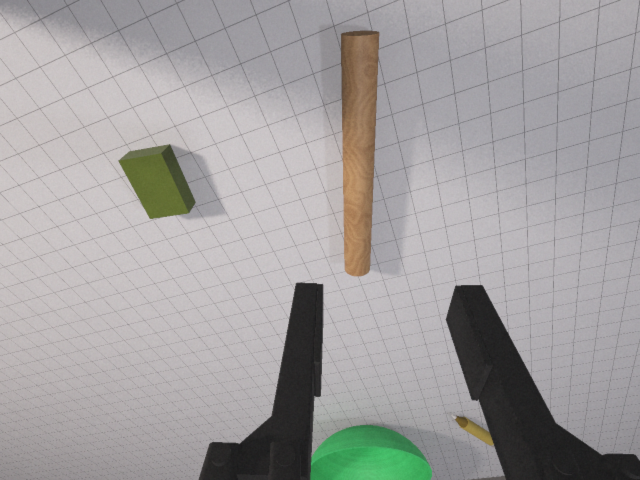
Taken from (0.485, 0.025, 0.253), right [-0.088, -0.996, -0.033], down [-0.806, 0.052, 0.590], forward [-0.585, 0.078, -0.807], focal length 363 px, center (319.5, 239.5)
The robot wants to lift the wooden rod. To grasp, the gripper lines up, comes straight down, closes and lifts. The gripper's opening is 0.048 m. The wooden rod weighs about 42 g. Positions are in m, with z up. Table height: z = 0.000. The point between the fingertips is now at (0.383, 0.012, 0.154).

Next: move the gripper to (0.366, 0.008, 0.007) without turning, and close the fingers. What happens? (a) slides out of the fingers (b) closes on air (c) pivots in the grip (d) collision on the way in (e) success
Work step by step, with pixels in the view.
Open fingertips: (334, 172) and (400, 172)
Their height above the table: 0.007 m
Way in: clear.
The fingers overlap it by 0.015 m from their tips.
Width at the pads: 0.022 m
Once gripped, the pads press on it head-on.
Weight: about 42 g
Center of mass: (358, 174), 0.001 m horizontally from the middle of where it's gripped
The pads can hold that.
Answer: e
